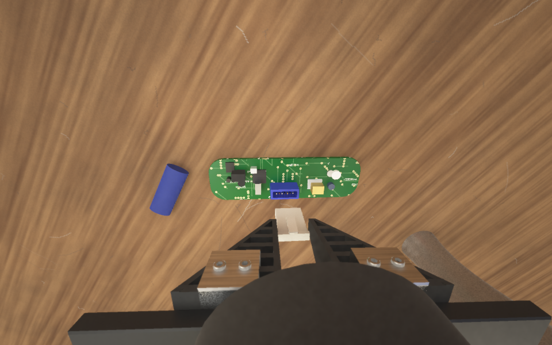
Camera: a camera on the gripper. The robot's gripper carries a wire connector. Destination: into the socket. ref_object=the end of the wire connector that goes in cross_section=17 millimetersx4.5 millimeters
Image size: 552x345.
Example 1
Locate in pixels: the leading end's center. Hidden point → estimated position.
(287, 210)
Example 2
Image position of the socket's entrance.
(285, 194)
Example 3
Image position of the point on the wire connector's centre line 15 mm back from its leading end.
(290, 225)
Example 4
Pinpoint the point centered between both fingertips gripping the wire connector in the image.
(292, 224)
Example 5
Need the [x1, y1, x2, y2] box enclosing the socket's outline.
[272, 191, 297, 198]
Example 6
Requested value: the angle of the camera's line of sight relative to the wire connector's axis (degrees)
36.3
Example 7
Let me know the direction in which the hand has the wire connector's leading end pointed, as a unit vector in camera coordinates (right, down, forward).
[-0.07, -0.42, 0.90]
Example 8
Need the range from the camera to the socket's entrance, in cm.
14.9 cm
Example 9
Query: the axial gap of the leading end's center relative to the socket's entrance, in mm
14.3
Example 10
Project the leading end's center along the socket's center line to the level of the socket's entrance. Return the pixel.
(285, 199)
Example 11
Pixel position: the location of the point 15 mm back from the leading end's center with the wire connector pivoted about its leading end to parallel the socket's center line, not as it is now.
(290, 225)
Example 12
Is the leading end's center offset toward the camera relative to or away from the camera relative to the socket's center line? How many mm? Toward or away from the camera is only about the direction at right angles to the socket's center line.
3.7 mm away
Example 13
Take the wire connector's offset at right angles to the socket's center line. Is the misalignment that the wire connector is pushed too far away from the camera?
Yes
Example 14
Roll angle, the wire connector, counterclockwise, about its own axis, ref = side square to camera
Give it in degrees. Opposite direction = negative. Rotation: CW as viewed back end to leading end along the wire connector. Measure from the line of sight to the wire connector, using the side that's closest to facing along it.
-11.9
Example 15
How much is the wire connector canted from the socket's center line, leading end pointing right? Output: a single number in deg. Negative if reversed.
0.0
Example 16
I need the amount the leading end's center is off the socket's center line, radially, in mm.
3.7
